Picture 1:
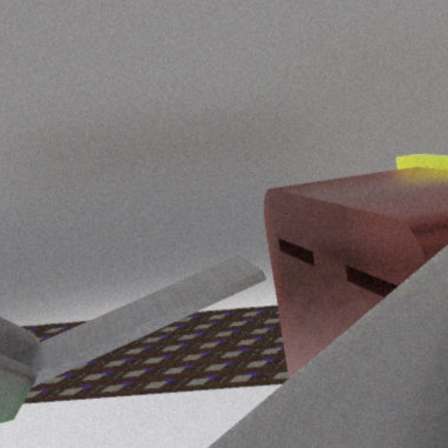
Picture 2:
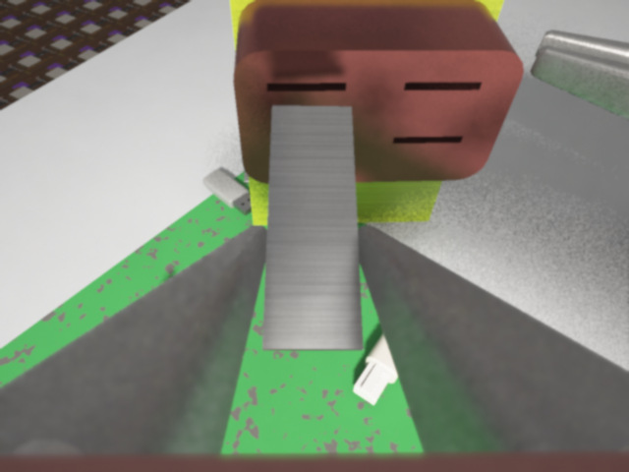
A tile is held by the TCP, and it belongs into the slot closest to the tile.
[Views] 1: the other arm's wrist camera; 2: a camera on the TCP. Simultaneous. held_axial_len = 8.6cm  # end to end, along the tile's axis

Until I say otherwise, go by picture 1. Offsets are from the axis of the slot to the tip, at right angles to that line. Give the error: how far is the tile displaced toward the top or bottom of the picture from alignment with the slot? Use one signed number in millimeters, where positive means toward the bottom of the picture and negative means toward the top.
+2 mm
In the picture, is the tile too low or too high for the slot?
It's too low in the picture.
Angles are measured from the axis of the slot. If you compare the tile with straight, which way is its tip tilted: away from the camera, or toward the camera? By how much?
Toward the camera, 5 degrees
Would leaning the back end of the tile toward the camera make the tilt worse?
No
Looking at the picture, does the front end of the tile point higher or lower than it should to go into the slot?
higher
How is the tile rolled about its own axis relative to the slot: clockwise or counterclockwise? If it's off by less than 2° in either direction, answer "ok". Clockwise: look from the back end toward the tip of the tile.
ok
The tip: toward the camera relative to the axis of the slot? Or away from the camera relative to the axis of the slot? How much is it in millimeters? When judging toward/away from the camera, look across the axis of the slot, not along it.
toward, 1 mm
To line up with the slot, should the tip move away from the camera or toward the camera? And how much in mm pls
away, 1 mm
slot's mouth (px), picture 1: [295, 251]
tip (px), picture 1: [252, 266]
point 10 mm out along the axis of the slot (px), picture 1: [253, 259]
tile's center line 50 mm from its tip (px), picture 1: [30, 366]
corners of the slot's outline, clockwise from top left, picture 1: [278, 237], [312, 251], [315, 266], [280, 251]
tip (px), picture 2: [311, 107]
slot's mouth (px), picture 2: [306, 87]
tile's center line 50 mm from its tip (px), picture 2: [312, 234]
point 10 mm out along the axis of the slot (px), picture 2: [308, 103]
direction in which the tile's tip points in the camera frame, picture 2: [-0.01, -0.91, 0.42]
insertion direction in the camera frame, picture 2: [-0.06, -0.77, 0.63]
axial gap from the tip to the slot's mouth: 11 mm
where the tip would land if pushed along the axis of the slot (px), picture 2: [310, 90]
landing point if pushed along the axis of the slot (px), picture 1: [298, 257]
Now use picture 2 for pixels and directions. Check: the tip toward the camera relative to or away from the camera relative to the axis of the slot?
away
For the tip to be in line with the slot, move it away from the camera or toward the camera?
toward
